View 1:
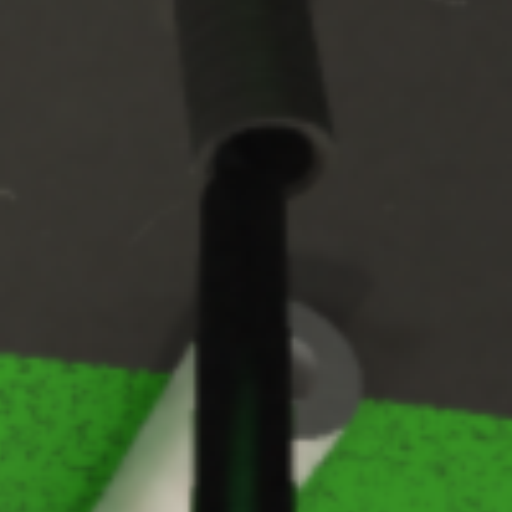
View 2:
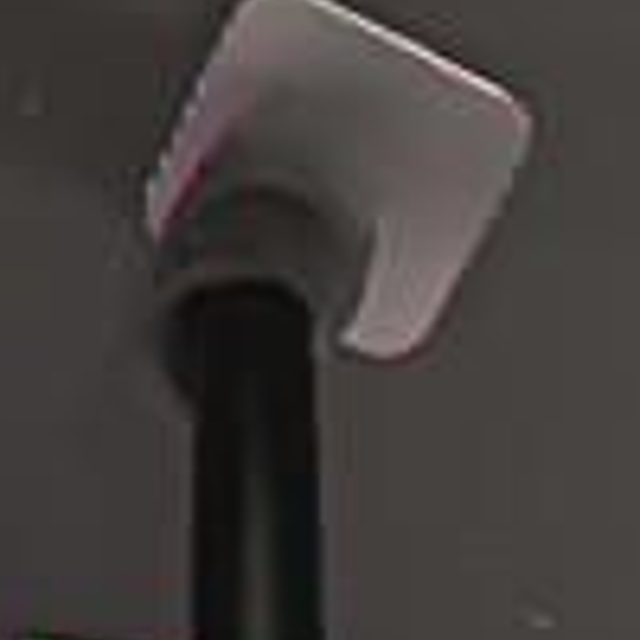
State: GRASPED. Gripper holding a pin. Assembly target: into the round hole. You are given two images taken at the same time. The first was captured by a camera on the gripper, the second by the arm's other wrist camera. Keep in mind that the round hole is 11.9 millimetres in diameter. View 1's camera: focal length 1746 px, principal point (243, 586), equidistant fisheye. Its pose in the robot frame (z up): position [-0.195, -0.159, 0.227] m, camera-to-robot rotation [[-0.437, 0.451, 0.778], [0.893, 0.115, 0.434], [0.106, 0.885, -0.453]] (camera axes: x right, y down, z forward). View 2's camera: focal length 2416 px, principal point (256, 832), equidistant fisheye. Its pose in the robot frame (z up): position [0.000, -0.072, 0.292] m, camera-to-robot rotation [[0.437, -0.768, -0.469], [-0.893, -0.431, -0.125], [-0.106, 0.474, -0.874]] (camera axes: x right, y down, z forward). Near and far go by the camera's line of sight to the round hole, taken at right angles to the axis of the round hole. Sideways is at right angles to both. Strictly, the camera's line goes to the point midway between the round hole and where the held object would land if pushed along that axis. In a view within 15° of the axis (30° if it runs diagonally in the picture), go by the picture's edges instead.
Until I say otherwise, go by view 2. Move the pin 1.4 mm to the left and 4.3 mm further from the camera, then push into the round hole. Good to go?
Not yet. Swing the pin's tail end 11 degrees to the left and 14 degrees nearer to the camera, pivoting on its tip. Then make that move, and push it straight in.
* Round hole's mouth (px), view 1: (265, 165)
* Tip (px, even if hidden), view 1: (243, 198)
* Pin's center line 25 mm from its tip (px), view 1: (243, 328)
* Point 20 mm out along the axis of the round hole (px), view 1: (287, 304)
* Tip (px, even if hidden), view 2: (255, 321)
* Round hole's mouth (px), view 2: (225, 354)
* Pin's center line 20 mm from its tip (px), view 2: (255, 463)
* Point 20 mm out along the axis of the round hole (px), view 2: (195, 429)
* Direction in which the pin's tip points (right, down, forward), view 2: [0.00, -0.72, 0.70]
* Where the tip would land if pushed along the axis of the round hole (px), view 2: (258, 315)
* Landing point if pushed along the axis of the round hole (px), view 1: (241, 187)
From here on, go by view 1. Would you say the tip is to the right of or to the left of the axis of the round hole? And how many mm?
3.1 mm left
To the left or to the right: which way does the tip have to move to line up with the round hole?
Right
